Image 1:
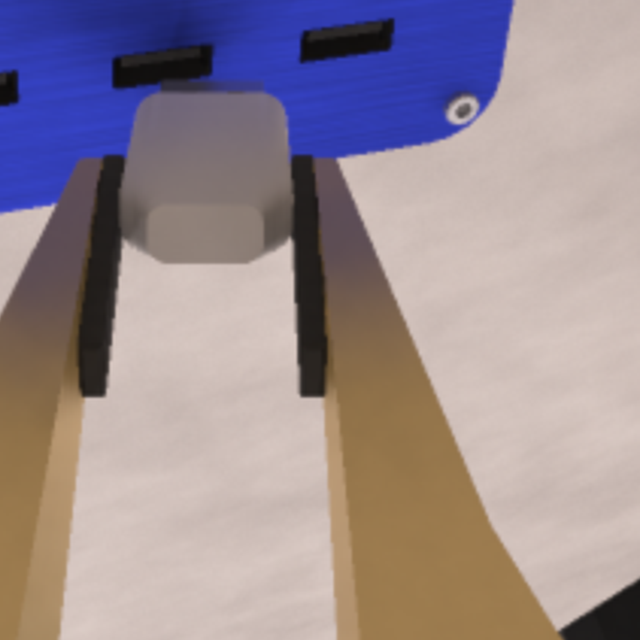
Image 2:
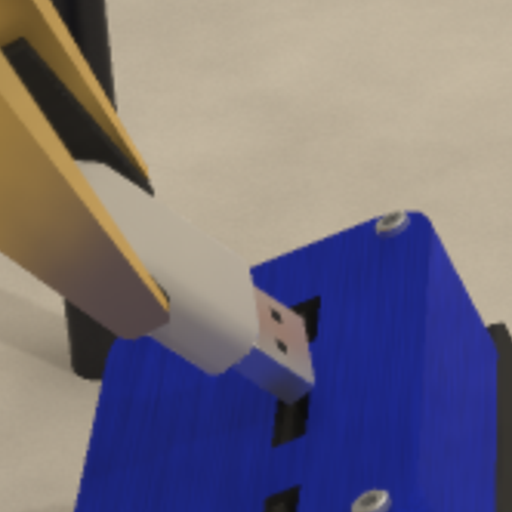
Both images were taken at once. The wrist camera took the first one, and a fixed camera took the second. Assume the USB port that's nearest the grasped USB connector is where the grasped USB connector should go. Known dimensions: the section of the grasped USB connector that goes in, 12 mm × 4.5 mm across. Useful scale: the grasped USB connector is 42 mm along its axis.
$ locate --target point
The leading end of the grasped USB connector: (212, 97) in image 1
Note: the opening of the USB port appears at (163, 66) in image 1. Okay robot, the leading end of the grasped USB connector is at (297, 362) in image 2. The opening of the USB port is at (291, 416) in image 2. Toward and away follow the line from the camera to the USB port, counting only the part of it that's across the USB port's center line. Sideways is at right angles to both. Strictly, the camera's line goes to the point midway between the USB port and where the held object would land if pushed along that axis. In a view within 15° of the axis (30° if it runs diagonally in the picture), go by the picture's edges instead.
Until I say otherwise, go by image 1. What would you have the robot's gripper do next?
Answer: Tilt the grasped USB connector's tail end 9° right and 24° farther from the camera, pivoting on its tip. Move the grasped USB connector 3 mm left and 4 mm closer to the camera. Then push it straight in.
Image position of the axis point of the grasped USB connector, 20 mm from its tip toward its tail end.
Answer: (209, 153)
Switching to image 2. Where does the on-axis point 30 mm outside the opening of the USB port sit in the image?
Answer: (180, 218)
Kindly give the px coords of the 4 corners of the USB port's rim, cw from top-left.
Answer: (277, 397), (311, 384), (305, 435), (270, 449)
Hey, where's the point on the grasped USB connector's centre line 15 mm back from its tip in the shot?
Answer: (212, 306)
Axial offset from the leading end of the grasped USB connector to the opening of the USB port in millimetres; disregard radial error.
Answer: 4 mm
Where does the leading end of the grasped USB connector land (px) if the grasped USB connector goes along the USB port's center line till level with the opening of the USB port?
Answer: (311, 389)
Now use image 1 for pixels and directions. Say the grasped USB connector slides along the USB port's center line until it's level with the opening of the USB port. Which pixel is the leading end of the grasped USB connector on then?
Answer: (202, 78)
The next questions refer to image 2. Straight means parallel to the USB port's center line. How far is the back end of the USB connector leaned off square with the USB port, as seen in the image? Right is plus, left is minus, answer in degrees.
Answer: -22°
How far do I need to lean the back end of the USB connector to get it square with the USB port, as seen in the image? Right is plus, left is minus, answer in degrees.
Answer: 22°
